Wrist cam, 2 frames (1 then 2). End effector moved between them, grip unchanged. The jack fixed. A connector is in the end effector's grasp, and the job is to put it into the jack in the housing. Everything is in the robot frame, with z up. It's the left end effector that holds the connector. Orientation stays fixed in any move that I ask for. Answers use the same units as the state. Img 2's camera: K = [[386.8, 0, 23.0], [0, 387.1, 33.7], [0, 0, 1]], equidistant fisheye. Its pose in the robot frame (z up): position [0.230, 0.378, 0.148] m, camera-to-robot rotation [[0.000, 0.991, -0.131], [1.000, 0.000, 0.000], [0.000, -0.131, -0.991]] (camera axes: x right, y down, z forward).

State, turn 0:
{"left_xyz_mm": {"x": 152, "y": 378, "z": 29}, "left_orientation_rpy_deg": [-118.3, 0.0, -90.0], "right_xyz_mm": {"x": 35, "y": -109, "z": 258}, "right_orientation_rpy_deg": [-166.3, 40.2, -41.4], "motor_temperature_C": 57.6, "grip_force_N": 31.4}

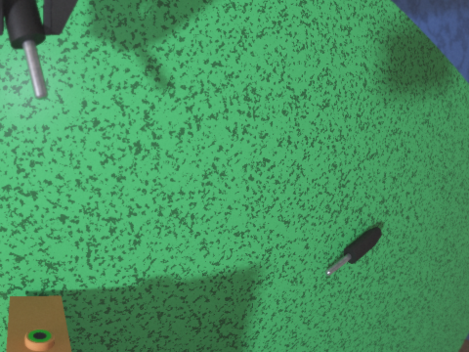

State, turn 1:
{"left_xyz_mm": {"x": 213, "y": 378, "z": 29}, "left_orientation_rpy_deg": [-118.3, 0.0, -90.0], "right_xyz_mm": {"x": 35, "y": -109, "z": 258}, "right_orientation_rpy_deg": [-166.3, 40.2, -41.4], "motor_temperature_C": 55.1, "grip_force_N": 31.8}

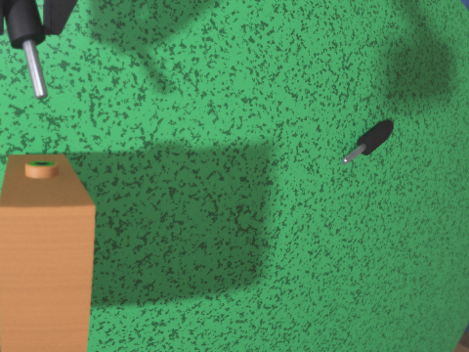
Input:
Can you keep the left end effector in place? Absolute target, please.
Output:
{"x": 213, "y": 378, "z": 29}
